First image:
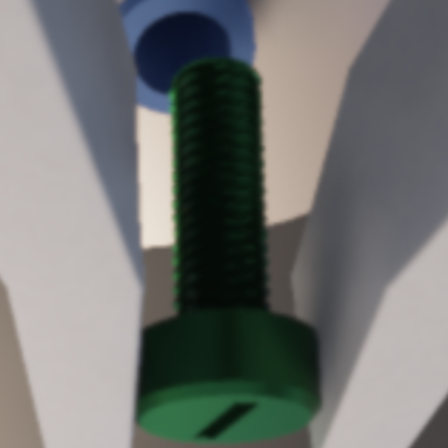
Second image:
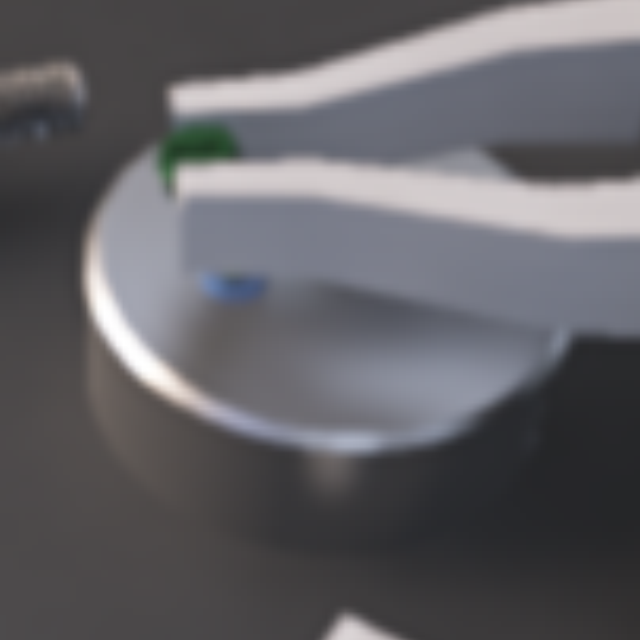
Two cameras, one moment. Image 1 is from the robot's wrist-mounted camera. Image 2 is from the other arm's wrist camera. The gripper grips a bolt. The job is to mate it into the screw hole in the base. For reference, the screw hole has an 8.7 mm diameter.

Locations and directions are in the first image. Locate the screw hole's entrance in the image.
[182, 55]
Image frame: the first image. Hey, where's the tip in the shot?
[215, 82]
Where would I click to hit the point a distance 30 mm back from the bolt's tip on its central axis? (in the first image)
[224, 417]
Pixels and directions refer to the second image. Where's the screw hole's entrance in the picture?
[235, 268]
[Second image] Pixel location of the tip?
[237, 265]
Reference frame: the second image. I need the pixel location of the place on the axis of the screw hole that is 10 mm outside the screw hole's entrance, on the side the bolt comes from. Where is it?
[238, 230]
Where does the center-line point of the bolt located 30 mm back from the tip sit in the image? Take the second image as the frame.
[194, 150]
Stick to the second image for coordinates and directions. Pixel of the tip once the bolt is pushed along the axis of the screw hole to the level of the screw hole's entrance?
[236, 278]
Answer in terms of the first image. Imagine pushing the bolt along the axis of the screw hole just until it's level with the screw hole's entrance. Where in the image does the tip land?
[212, 56]
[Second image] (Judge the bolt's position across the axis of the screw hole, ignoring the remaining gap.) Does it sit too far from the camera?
No.
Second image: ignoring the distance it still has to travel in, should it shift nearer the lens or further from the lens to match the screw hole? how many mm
further from the lens, 2.7 mm
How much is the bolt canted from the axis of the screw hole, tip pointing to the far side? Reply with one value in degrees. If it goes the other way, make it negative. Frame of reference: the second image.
2
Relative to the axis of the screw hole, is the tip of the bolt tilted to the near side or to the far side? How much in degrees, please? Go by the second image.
far side, 2 deg
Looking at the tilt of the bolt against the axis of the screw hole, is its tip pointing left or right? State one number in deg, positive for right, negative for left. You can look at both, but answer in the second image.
18
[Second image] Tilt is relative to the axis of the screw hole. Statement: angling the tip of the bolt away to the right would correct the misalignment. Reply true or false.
false
